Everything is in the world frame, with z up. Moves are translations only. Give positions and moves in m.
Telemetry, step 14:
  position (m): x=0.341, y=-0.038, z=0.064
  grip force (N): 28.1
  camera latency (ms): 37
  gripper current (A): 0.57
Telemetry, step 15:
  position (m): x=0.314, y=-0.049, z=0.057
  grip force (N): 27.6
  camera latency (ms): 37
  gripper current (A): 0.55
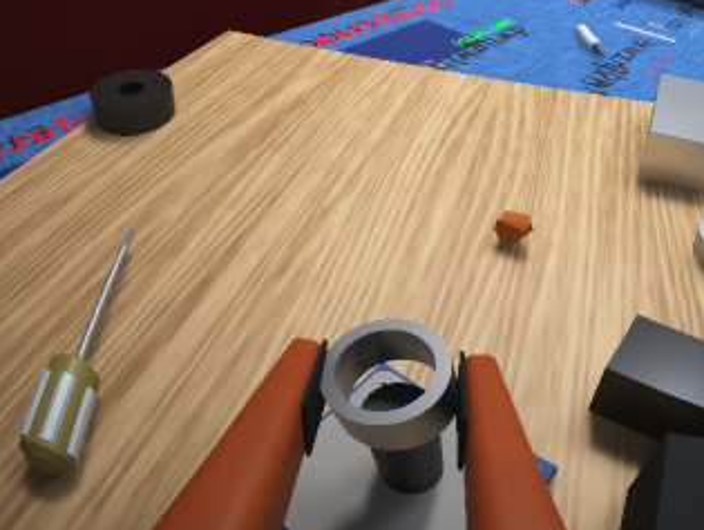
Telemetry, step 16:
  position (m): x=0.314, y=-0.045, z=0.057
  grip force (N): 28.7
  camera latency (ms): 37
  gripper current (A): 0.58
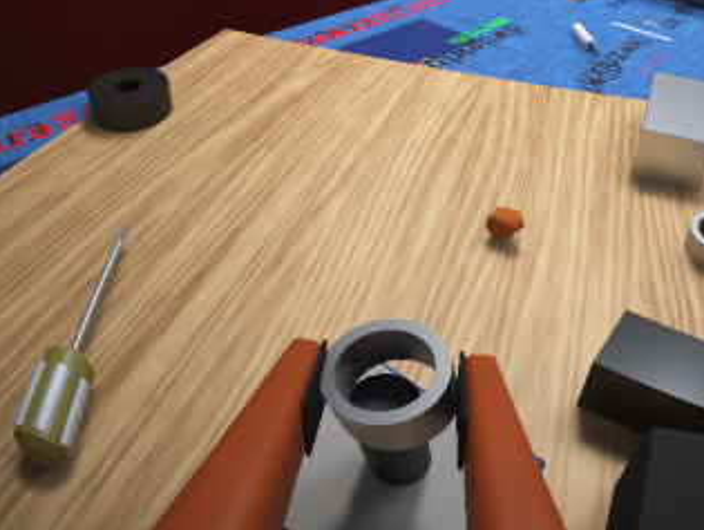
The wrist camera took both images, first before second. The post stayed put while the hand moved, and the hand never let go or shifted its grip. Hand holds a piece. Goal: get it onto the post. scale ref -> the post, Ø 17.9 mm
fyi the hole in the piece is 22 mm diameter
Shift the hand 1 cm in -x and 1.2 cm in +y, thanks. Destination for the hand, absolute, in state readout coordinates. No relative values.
x=0.304, y=-0.033, z=0.057
